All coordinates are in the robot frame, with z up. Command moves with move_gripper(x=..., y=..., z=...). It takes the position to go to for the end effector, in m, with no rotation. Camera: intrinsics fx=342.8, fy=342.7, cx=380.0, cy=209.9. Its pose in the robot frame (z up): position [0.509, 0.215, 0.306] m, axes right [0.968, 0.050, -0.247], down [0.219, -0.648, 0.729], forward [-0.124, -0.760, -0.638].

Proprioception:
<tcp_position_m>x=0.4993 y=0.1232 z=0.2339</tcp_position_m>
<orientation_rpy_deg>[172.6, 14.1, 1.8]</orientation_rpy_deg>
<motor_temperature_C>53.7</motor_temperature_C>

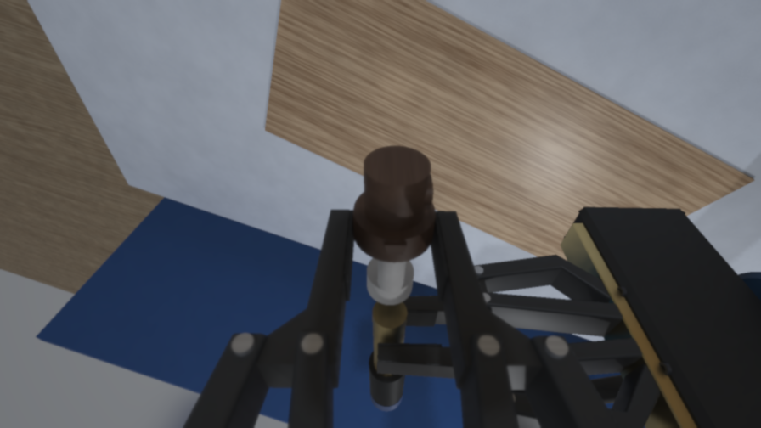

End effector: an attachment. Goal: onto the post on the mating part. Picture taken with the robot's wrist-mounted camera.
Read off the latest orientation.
[172.6, 14.1, 1.8]
